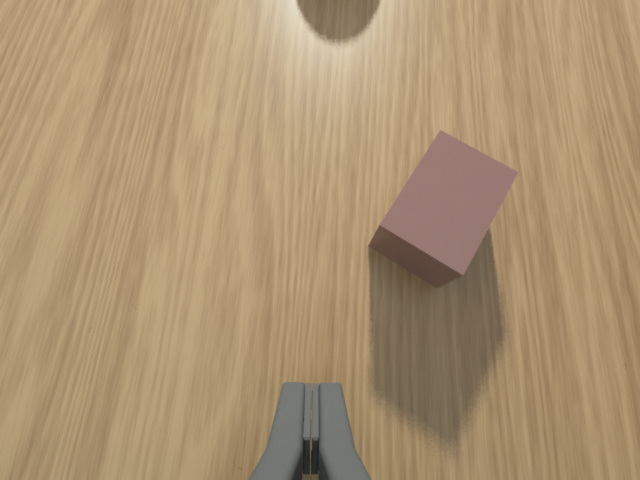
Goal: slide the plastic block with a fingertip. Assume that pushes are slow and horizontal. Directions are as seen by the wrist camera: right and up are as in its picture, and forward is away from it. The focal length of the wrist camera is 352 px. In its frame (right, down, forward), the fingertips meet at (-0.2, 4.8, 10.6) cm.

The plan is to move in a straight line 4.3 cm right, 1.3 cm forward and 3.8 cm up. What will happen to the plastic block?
It slides, and turns counterclockwise by about 20° (seen from above).

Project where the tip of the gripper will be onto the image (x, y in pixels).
(439, 268)

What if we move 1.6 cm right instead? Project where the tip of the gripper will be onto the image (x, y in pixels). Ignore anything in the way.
(365, 399)
